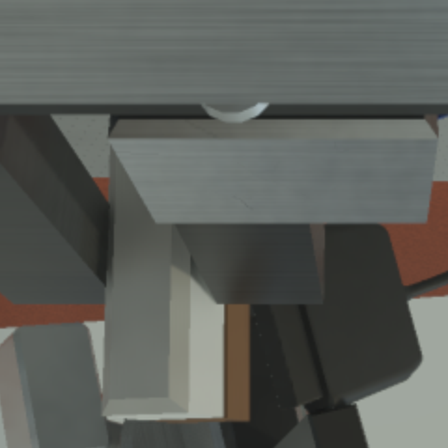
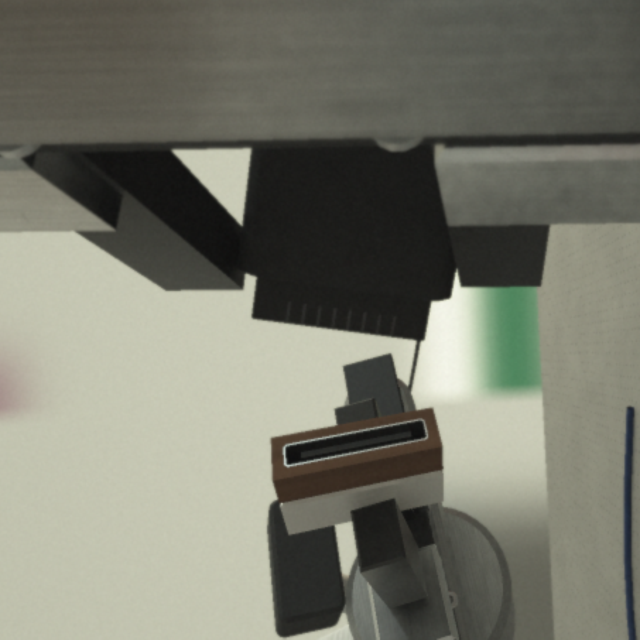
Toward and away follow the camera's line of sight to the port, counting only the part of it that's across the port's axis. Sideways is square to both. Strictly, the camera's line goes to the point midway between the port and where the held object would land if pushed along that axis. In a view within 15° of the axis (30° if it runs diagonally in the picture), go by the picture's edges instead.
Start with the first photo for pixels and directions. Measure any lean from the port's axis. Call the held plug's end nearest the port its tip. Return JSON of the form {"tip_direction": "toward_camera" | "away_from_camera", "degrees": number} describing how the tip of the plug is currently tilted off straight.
{"tip_direction": "away_from_camera", "degrees": 16}
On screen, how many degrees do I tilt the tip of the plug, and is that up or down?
26°, up
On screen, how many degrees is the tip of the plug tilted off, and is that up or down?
26°, down
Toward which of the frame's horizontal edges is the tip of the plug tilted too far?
Toward the bottom edge
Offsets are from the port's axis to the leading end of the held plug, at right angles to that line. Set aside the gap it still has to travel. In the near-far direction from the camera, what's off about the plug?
It's too far from the camera.
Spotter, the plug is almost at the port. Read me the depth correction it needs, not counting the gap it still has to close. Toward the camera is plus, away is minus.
+3.7 mm
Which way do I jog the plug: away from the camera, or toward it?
toward
